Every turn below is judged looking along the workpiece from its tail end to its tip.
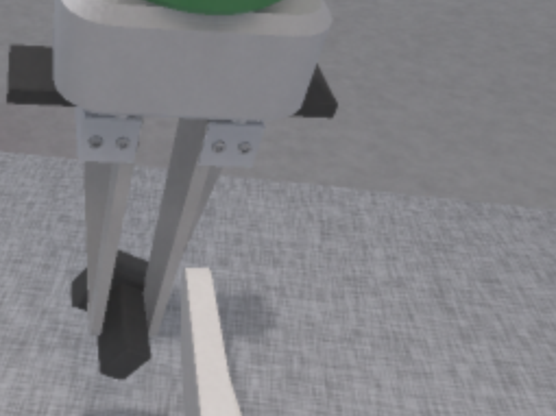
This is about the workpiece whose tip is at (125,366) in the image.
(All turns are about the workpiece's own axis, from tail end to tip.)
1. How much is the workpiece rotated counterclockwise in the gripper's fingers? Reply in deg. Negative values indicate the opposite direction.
27
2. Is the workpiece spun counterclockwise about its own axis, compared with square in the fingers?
Yes
